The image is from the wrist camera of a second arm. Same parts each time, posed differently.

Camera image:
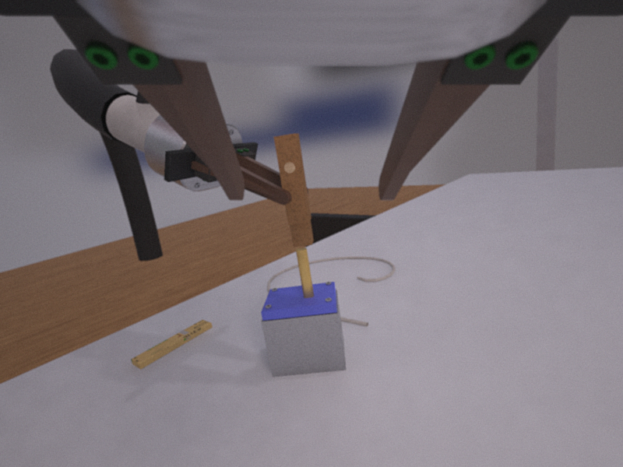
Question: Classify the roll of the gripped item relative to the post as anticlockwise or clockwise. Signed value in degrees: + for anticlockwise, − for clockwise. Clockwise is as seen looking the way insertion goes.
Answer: -3
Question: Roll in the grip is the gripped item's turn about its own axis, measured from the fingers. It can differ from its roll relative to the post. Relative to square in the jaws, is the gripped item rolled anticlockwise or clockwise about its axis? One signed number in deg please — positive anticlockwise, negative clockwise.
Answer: 24
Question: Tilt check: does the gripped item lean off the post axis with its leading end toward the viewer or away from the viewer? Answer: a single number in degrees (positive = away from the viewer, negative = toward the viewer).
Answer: 0
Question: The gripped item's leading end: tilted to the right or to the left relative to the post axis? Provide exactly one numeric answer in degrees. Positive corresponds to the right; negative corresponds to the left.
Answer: 0

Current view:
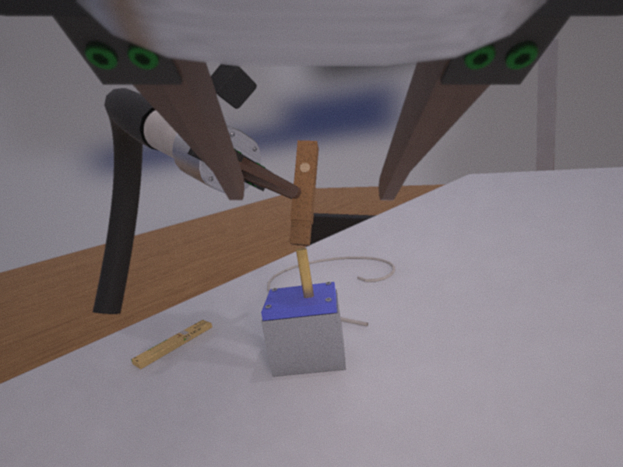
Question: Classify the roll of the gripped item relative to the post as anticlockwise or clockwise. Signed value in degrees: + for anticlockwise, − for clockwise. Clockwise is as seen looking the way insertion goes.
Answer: -3
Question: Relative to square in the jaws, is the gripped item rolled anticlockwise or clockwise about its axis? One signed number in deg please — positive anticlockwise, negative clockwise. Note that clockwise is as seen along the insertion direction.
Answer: 20
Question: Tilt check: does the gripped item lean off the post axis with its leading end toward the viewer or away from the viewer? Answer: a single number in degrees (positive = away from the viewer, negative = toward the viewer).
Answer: -23
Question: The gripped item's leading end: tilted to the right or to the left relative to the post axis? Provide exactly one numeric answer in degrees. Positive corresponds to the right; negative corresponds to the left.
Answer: -14

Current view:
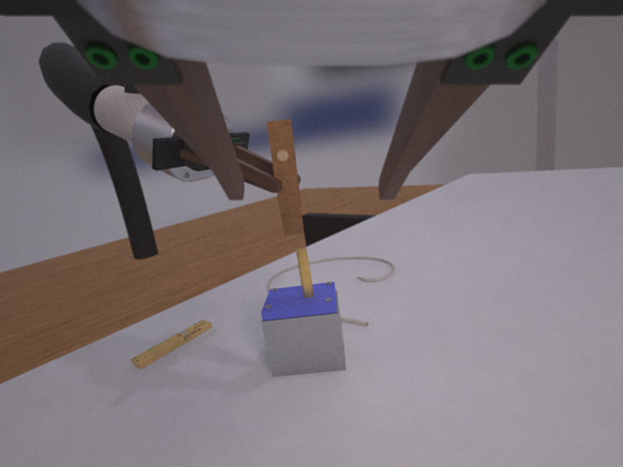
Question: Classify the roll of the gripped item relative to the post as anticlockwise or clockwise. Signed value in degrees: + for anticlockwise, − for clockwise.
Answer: 3
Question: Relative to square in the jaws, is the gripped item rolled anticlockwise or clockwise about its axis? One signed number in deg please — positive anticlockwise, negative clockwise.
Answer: 30
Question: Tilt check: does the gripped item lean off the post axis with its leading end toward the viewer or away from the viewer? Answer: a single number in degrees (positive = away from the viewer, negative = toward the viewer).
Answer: 7
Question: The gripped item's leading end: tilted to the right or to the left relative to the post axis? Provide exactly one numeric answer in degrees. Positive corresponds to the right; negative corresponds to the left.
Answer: -2

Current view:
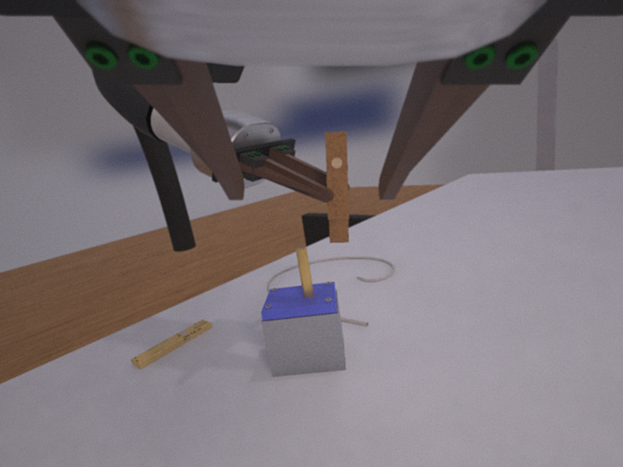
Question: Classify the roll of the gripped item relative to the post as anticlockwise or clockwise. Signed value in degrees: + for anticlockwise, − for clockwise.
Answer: -1
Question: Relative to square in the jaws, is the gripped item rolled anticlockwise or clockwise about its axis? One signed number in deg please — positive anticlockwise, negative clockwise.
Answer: 30
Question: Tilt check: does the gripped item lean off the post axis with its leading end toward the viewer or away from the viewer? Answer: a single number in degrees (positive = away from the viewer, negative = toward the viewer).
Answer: -9
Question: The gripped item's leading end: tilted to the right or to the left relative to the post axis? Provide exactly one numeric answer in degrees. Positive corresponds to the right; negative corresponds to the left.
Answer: -6

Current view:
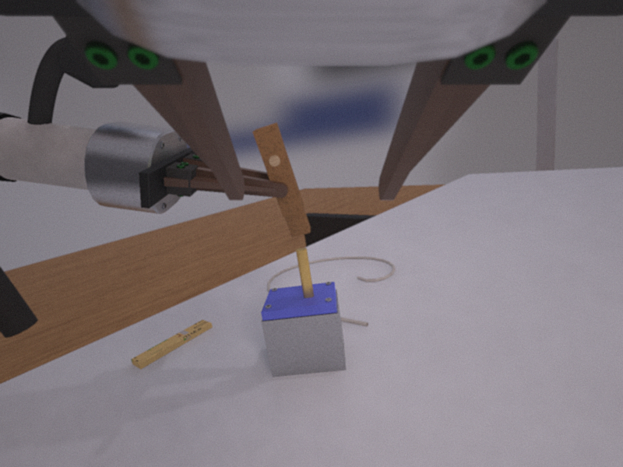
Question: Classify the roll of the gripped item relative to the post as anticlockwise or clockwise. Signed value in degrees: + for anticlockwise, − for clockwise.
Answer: 0
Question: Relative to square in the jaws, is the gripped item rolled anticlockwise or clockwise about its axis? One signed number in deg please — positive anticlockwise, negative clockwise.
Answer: 0
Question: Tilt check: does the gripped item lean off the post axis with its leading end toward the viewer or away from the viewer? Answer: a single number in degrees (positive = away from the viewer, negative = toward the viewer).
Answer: 8
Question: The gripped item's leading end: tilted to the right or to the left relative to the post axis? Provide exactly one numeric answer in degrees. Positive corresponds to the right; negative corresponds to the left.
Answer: 9

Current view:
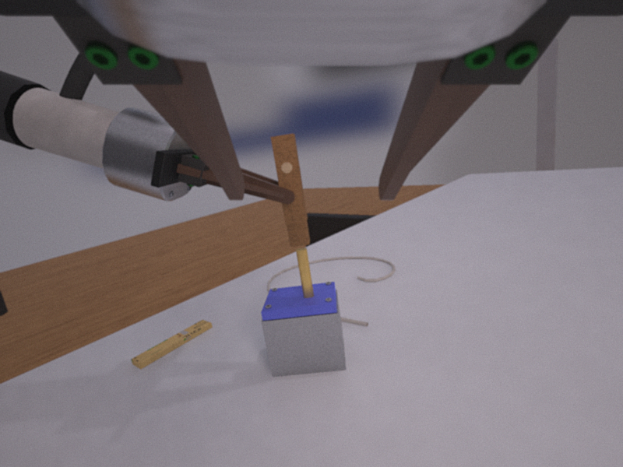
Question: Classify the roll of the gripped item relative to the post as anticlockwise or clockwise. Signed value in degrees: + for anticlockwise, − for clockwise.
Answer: 0
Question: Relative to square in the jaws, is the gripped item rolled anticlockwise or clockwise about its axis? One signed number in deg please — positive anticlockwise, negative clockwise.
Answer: 0
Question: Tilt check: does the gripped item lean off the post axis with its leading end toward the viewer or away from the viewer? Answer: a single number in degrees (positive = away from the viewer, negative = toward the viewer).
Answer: 0
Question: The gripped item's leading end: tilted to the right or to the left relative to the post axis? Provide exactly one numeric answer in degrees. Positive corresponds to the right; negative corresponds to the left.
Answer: 0

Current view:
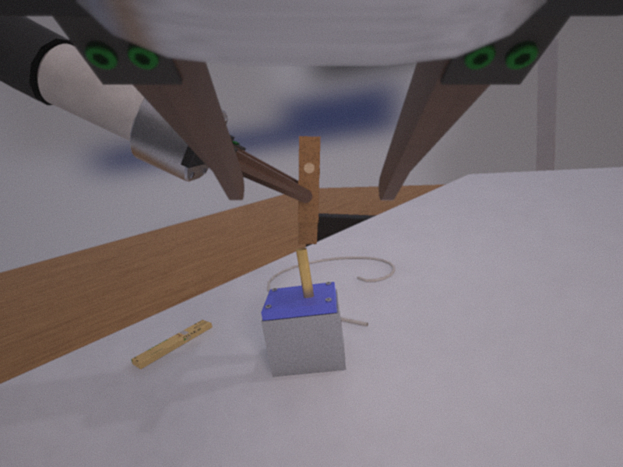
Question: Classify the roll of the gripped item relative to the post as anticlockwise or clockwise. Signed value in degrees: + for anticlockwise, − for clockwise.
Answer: 3
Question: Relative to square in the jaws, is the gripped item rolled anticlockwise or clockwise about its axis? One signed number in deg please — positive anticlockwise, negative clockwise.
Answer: 0
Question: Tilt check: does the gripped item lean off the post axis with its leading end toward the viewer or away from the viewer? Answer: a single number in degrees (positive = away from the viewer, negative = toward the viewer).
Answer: 1
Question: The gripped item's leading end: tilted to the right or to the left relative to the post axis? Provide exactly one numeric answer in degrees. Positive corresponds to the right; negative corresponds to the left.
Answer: -10

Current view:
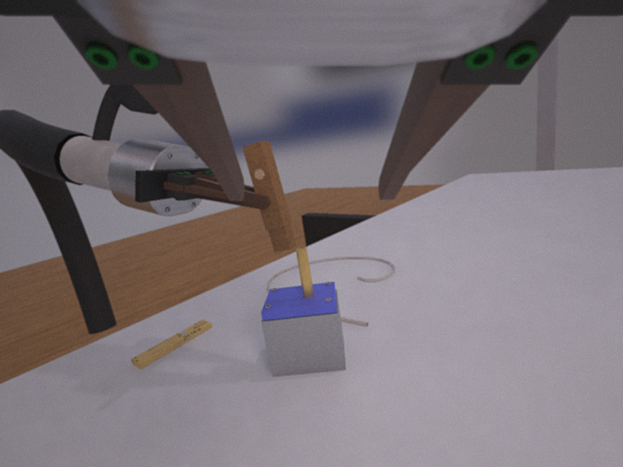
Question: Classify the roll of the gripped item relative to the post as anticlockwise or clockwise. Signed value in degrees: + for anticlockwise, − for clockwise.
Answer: -16
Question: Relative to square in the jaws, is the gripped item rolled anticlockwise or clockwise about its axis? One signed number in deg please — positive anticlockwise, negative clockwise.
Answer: 0
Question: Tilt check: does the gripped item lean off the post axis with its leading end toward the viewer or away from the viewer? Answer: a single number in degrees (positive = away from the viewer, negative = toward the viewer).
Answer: -8
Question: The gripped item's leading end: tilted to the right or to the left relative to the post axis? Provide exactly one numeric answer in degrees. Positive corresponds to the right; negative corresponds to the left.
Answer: 6
